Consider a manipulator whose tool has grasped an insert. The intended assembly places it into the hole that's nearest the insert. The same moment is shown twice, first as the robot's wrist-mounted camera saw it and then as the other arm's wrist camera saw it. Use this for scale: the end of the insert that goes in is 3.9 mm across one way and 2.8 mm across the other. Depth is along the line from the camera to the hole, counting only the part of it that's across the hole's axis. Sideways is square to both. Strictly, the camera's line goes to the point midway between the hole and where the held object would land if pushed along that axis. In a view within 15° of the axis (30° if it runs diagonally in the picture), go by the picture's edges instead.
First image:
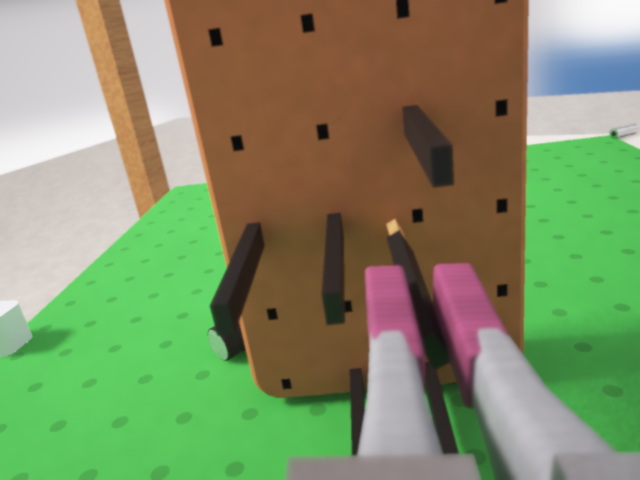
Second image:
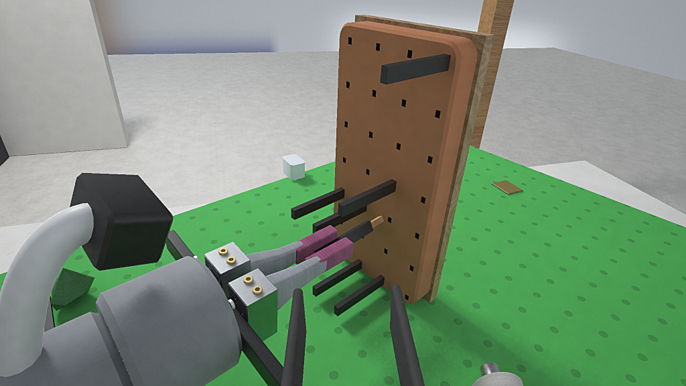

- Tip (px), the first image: (394,226)
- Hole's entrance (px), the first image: (417,215)
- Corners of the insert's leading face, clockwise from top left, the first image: (386,223), (394,218), (401,229), (393,234)
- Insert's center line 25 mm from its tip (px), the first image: (407,267)
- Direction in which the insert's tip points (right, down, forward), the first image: [0.00, -0.42, 0.91]
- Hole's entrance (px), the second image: (389,219)
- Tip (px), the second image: (381,218)
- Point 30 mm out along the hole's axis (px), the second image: (357,237)
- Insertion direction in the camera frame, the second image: [0.74, -0.31, 0.60]
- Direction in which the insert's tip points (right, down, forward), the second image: [0.72, -0.35, 0.60]
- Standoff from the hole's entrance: 0 mm
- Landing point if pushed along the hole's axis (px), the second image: (381,218)
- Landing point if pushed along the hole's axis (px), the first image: (394,226)
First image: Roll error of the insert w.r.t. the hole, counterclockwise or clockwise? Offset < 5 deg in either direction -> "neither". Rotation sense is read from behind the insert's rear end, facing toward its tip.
Counterclockwise
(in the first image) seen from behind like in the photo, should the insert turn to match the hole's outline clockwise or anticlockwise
clockwise
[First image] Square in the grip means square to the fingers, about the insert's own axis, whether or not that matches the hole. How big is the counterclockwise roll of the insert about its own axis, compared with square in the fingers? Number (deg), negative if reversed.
31
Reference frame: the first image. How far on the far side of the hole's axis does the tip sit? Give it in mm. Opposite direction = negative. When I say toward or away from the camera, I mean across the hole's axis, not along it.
1
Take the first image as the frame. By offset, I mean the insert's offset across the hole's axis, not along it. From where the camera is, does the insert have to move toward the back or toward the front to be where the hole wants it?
front
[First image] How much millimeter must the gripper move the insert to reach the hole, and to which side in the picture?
7 mm to the right
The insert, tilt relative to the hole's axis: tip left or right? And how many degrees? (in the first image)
1 deg left
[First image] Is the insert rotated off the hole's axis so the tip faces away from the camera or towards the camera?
Towards
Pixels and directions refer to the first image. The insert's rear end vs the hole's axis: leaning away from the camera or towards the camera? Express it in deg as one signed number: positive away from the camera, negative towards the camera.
2
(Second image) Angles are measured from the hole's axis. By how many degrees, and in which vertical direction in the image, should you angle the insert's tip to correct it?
2° down
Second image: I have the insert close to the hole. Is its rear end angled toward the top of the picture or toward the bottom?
Bottom
